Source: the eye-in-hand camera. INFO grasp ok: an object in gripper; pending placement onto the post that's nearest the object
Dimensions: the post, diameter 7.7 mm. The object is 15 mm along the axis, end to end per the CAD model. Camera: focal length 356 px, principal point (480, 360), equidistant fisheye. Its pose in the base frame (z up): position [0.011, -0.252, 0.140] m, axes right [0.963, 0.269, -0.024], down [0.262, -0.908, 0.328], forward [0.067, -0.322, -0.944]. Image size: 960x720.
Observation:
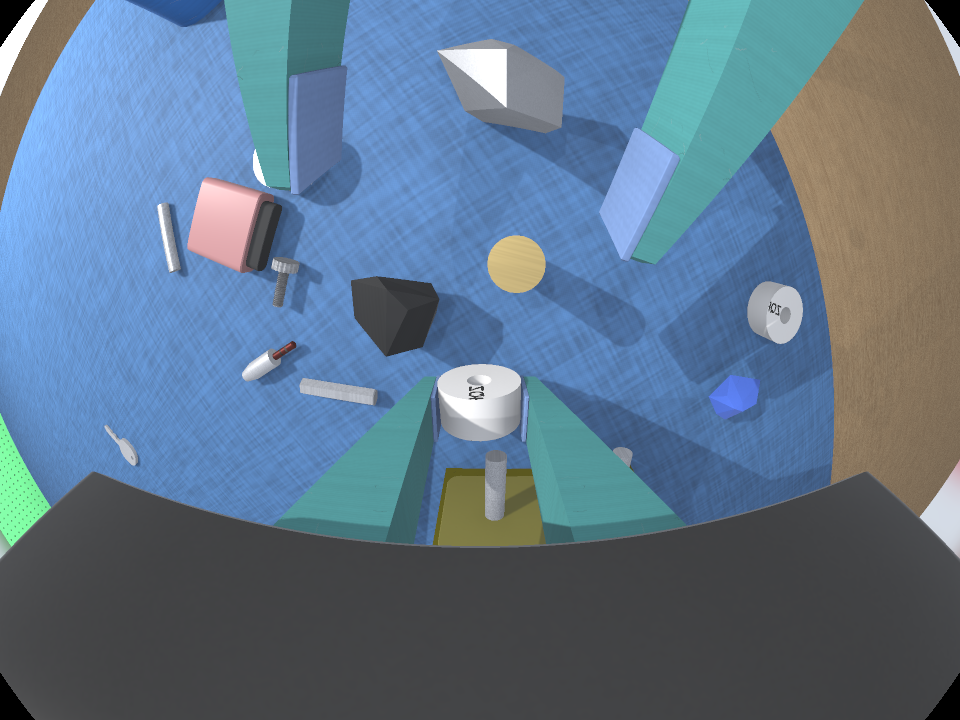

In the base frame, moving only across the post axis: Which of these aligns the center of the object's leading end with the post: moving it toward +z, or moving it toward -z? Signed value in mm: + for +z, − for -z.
4.0
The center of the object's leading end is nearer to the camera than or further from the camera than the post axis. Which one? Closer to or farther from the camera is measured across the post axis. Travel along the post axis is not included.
Further
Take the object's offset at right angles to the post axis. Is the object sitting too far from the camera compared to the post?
Yes
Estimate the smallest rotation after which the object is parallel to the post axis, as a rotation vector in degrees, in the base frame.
[-3, -1, -2]
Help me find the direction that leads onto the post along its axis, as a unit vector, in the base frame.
[0.27, -0.96, 0.00]
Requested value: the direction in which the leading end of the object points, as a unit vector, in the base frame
[0.30, -0.95, -0.05]
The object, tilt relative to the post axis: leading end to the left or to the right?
Right
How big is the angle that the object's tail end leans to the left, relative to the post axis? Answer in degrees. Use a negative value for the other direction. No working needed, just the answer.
2
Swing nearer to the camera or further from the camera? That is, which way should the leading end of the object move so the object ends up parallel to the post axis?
Nearer
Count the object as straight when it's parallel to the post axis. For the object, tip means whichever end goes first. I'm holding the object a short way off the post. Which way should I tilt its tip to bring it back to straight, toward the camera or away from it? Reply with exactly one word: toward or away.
toward
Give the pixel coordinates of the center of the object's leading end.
(480, 419)
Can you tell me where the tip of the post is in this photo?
(496, 455)
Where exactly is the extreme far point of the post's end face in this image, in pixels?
(496, 450)
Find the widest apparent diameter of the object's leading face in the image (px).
79 px
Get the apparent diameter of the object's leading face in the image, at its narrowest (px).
41 px
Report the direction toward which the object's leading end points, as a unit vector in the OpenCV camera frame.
[0.03, 0.93, 0.37]
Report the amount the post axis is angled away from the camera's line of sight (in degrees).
55 degrees
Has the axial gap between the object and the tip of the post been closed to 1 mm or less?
No
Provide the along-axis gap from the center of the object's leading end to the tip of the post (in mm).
12.8 mm
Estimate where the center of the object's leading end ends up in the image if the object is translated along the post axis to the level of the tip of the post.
(480, 449)
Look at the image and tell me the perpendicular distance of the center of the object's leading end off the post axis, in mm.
6.9 mm
